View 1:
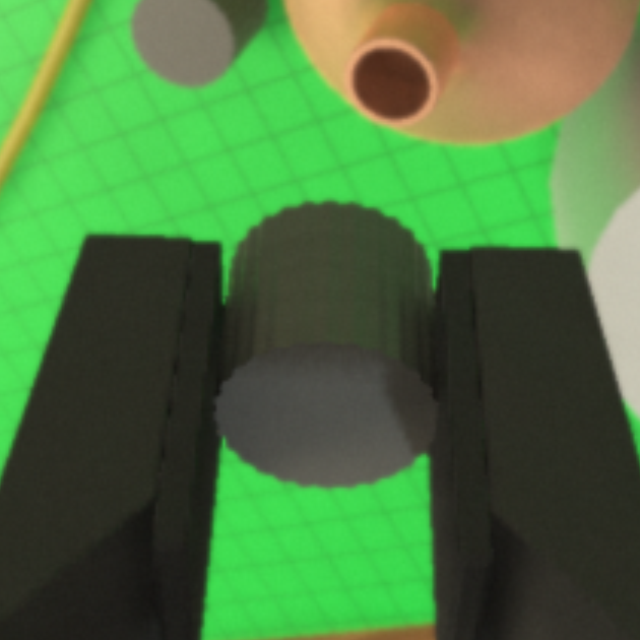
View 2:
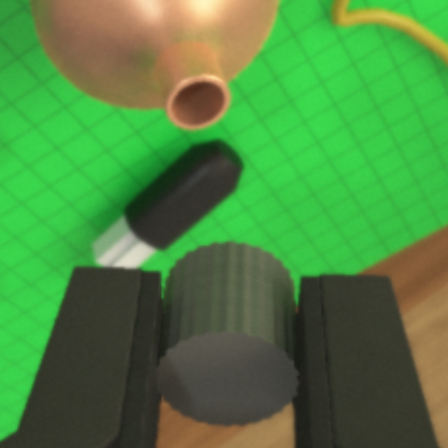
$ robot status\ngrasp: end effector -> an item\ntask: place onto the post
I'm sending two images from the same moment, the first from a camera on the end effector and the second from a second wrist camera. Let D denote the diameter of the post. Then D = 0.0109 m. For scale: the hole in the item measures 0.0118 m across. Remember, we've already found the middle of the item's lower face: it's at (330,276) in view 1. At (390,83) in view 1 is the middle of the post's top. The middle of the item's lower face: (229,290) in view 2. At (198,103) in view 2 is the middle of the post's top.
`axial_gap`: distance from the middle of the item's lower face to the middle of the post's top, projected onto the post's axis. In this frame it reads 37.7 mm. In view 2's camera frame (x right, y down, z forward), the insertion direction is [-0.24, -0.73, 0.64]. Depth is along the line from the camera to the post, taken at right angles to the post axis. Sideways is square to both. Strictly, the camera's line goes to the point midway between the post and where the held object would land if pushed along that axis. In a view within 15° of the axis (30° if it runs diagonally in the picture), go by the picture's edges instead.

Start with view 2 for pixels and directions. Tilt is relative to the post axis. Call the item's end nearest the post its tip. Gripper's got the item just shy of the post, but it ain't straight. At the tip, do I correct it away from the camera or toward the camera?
Toward
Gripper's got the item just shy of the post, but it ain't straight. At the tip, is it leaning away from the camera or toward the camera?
Away
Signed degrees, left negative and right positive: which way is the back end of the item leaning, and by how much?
-14°
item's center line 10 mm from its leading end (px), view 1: (328,362)
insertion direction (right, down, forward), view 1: [0.34, -0.52, 0.79]
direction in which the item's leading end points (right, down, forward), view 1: [0.05, -0.66, 0.75]
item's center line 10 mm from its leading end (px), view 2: (227,345)
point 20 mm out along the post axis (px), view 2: (231,188)
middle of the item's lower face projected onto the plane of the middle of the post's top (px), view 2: (168,114)
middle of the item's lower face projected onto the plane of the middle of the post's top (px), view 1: (436,82)
